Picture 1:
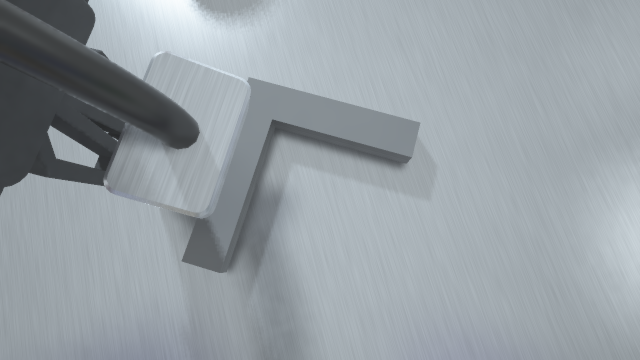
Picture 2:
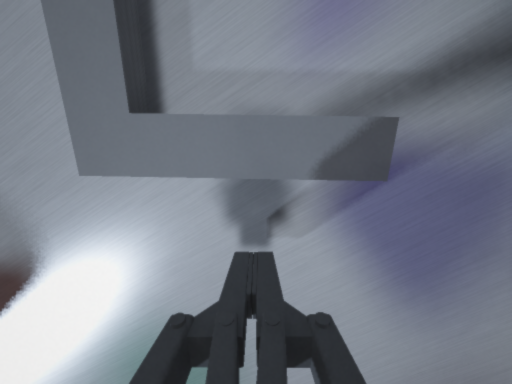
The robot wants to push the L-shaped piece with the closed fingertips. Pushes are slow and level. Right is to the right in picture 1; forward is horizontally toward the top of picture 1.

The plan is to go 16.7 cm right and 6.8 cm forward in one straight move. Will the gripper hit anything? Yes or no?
Yes
